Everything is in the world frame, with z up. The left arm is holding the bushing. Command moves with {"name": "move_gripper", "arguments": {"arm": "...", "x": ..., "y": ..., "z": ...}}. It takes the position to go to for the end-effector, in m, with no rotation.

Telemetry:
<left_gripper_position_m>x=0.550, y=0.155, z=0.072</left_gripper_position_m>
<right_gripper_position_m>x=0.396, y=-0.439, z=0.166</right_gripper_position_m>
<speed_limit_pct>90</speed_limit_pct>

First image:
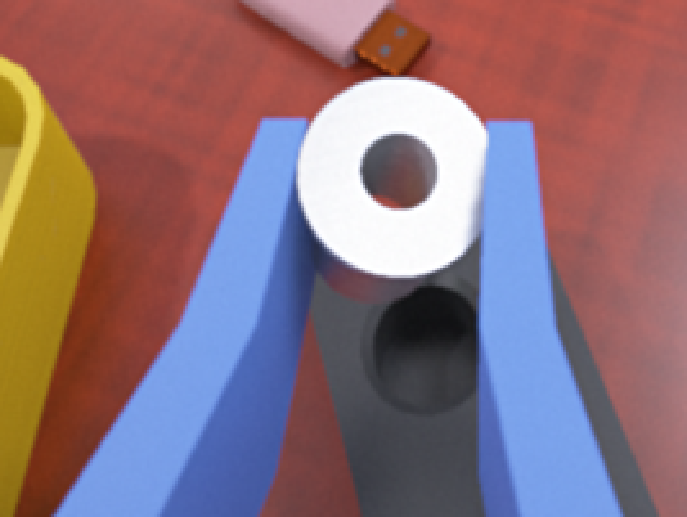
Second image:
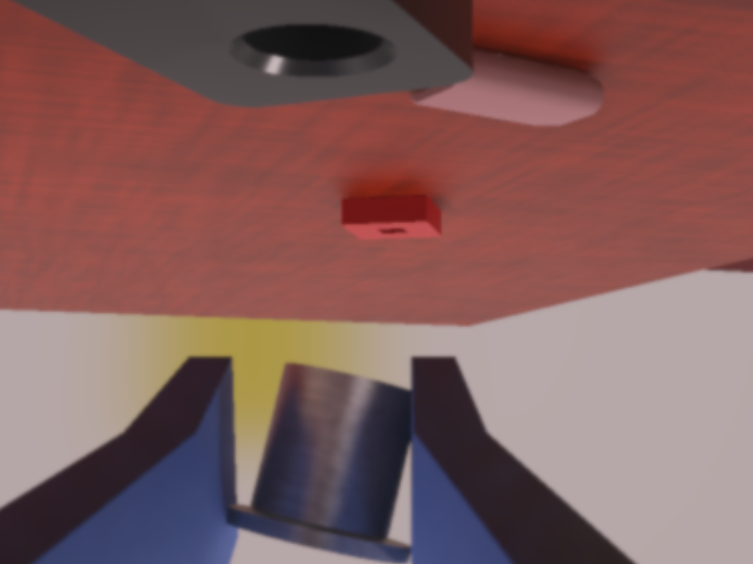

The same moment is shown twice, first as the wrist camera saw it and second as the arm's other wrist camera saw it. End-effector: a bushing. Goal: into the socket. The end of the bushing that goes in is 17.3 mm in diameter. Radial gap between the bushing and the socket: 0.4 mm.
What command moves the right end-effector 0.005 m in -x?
{"name": "move_gripper", "arguments": {"arm": "right", "x": 0.391, "y": -0.439, "z": 0.166}}
